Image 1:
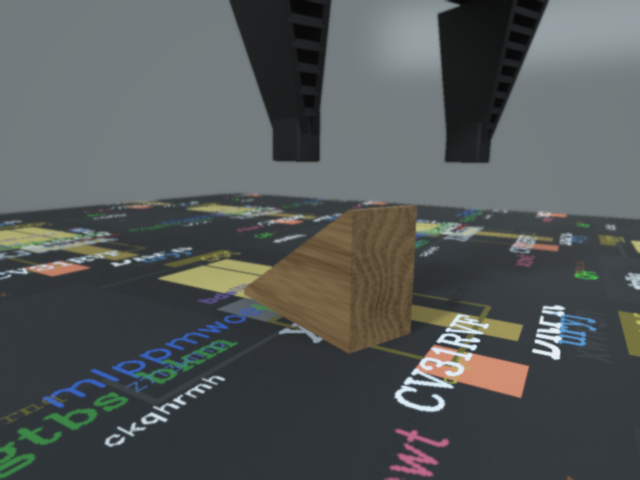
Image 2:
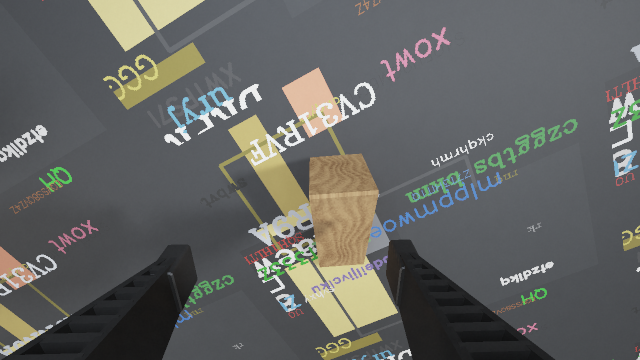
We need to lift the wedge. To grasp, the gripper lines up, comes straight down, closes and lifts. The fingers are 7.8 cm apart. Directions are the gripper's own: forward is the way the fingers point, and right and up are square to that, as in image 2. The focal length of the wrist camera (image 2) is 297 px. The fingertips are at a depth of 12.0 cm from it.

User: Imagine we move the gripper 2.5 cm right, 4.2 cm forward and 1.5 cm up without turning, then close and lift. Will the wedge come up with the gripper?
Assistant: Yes.
